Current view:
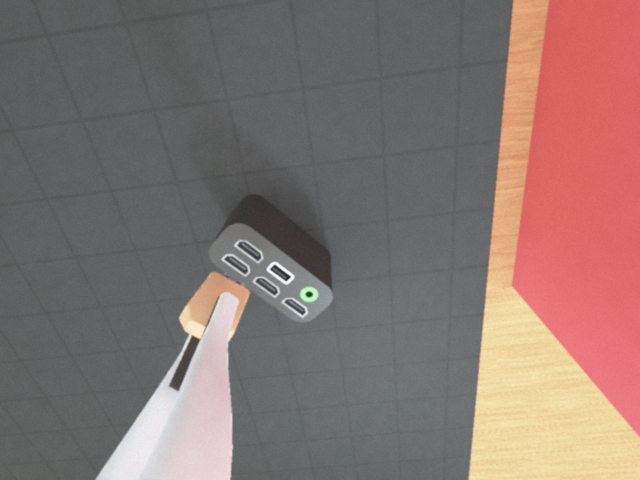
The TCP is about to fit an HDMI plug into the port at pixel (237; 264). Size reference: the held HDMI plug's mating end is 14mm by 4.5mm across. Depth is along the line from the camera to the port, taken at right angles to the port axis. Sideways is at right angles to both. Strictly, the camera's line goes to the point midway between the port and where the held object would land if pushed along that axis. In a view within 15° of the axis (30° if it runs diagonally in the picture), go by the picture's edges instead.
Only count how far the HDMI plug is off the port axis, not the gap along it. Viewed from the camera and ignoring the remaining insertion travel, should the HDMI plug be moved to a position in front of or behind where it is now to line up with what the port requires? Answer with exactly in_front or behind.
behind
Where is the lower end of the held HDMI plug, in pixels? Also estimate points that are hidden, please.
x=232, y=280
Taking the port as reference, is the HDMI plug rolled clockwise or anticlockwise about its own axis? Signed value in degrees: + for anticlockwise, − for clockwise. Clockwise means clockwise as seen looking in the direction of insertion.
+10
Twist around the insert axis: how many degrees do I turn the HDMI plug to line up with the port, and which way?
10°, clockwise
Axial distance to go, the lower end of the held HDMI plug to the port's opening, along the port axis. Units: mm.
21 mm
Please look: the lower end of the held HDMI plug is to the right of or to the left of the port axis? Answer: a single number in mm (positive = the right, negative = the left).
+1
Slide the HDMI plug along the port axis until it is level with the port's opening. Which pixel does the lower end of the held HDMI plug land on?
x=240, y=258
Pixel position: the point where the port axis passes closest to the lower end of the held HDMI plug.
x=228, y=285
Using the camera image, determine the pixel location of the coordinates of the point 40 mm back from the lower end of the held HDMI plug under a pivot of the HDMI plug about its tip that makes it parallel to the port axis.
x=209, y=336
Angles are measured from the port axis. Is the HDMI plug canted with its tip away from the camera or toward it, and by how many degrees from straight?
Tip away from the camera, 11°
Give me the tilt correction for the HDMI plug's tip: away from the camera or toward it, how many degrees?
Toward the camera, 11°
